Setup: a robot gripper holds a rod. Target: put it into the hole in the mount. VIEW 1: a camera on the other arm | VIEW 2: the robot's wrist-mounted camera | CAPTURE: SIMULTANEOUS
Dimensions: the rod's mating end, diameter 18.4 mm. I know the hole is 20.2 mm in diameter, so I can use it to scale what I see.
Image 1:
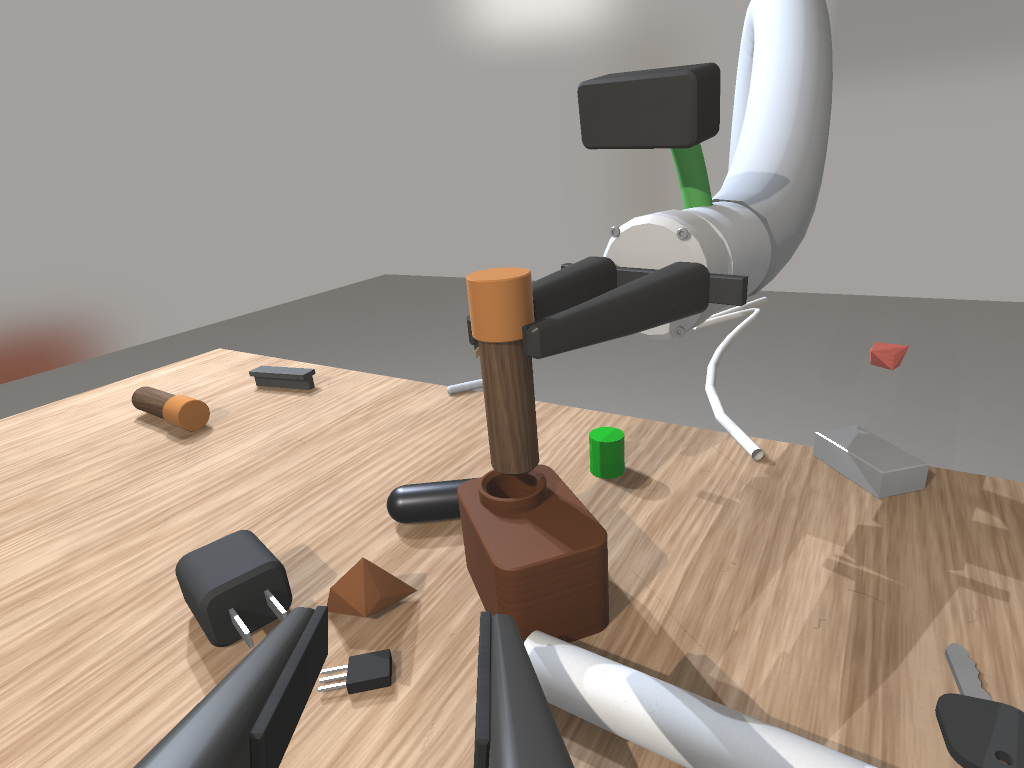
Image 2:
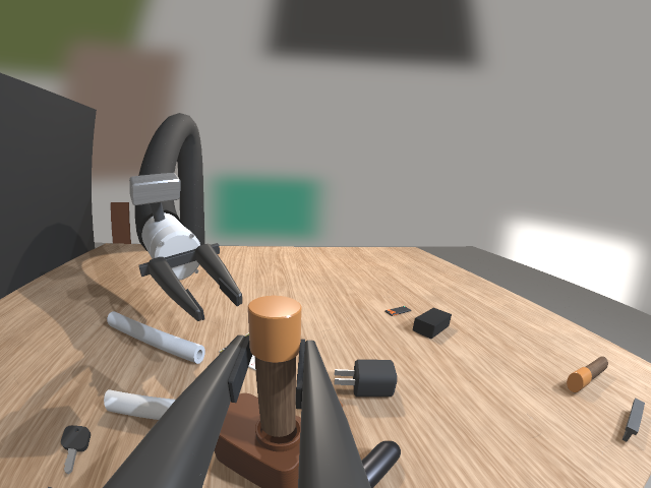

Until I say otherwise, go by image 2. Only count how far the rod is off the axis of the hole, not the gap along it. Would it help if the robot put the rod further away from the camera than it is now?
Yes
